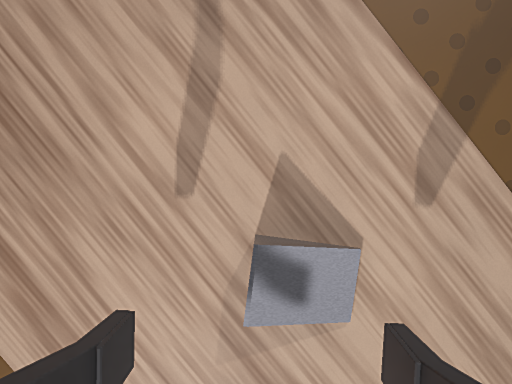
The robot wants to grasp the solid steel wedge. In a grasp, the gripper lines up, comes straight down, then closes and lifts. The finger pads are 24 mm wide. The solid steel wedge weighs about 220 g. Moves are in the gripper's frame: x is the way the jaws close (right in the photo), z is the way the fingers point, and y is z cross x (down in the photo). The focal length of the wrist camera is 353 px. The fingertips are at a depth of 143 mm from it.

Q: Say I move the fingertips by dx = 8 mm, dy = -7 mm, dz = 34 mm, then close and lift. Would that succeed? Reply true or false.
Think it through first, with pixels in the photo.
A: Open fingertips: [176, 293] and [376, 303]
Their height above the table: 5 mm
Way in: clear.
The fingers overlap it by 19 mm from their tips.
They meet a corner or a slope.
That's too steep for friction to hold.
Answer: false

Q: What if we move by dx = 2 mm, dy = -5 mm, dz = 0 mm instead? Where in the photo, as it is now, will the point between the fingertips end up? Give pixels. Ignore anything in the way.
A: [263, 332]

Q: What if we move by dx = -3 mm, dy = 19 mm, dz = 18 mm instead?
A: [251, 365]

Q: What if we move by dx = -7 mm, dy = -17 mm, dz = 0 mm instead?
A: [243, 303]

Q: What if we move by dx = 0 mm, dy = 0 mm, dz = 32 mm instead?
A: [258, 312]

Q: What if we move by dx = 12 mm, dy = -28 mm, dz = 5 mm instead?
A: [290, 273]
